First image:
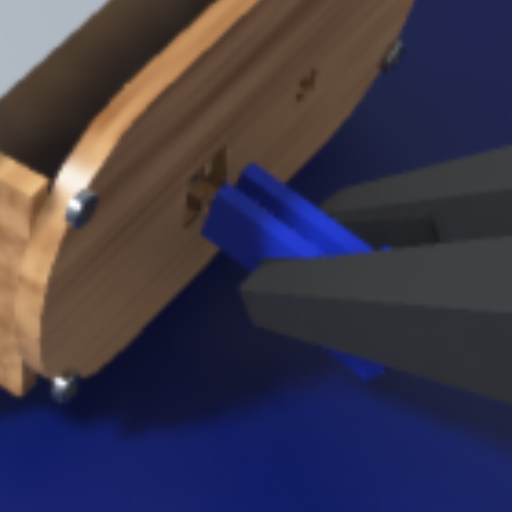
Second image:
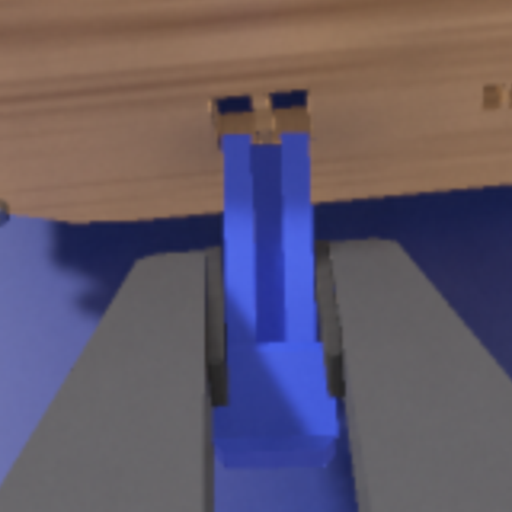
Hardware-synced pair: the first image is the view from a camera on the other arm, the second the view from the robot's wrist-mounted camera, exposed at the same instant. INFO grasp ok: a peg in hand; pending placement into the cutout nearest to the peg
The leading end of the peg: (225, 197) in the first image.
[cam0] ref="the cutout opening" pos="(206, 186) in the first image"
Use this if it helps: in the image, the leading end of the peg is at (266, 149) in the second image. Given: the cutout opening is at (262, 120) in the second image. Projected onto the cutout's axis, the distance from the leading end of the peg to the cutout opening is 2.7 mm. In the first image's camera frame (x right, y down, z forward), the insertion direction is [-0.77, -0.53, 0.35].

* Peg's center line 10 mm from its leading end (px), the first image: (291, 246)
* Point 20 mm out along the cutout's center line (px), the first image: (349, 263)
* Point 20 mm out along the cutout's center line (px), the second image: (278, 329)
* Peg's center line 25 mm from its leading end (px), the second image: (274, 429)
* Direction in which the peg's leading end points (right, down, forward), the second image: [-0.03, -0.97, 0.22]
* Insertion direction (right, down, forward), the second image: [-0.08, -0.93, 0.35]
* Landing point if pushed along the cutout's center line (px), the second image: (264, 121)
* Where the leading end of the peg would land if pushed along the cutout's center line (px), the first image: (206, 187)

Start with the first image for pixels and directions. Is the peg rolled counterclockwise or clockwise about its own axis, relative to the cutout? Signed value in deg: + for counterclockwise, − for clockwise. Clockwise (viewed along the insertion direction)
-3

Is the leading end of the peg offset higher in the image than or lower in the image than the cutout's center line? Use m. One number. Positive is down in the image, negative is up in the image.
0.0001

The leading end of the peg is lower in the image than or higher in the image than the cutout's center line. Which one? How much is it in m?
Lower, 0.0001 m
